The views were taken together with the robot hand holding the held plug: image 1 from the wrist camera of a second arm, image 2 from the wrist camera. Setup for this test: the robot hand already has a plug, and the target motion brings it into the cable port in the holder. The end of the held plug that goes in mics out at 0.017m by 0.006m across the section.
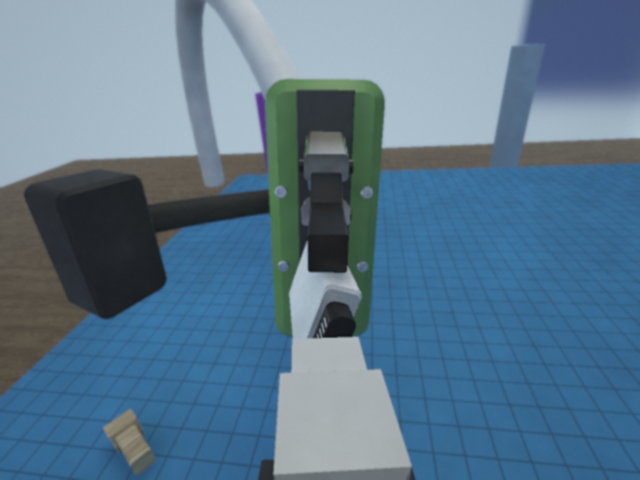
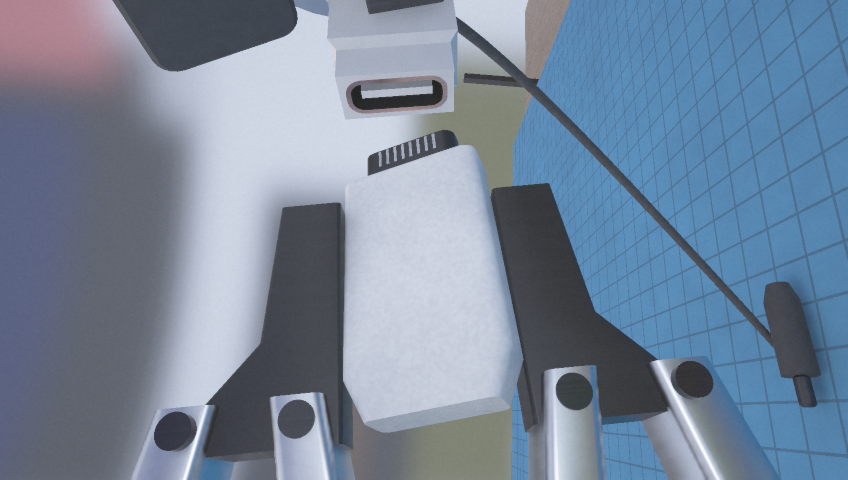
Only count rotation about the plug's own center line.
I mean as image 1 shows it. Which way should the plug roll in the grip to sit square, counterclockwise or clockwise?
counterclockwise
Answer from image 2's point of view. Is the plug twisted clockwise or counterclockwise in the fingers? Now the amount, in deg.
counterclockwise, 18.8°
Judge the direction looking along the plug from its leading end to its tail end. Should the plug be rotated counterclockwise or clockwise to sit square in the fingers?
counterclockwise
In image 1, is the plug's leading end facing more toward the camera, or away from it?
toward
